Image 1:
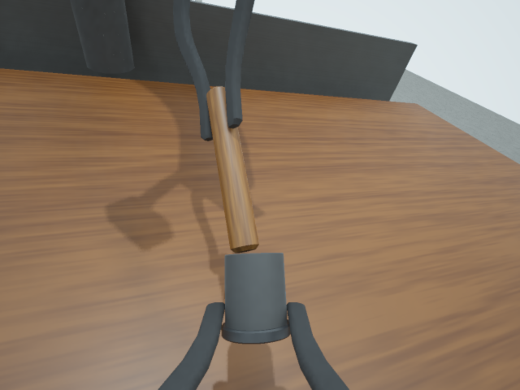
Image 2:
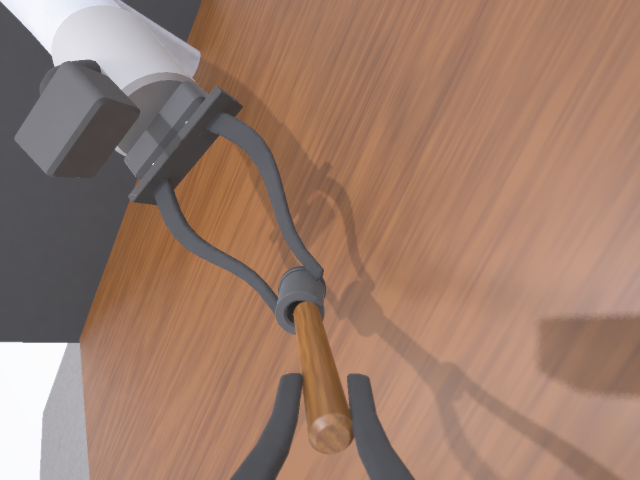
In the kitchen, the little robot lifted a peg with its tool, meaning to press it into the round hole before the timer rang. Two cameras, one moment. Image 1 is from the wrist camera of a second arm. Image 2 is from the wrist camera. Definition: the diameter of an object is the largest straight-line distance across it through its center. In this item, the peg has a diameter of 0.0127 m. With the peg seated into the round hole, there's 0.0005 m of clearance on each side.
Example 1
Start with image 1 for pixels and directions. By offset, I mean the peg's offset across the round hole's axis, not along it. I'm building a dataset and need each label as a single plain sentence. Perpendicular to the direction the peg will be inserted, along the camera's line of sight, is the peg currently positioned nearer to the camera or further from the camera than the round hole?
It is positioned further from the camera.
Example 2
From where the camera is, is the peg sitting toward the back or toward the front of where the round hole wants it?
back
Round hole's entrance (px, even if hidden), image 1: (254, 253)
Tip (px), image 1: (245, 251)
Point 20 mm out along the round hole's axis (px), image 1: (252, 207)
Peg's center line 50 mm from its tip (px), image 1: (227, 145)
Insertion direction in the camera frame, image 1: [0.04, 0.97, -0.24]
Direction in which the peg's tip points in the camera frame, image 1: [0.18, 0.95, -0.26]
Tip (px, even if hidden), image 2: (306, 312)
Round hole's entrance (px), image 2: (299, 314)
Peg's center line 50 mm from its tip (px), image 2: (318, 371)
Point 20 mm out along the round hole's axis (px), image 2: (297, 337)
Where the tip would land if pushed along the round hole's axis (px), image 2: (306, 310)
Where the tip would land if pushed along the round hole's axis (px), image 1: (245, 254)
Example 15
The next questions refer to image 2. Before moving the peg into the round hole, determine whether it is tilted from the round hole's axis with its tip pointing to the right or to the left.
Left
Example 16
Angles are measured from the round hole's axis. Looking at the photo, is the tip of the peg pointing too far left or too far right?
It's pointing too far left.
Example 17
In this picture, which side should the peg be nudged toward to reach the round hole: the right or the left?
It should be nudged toward the left.
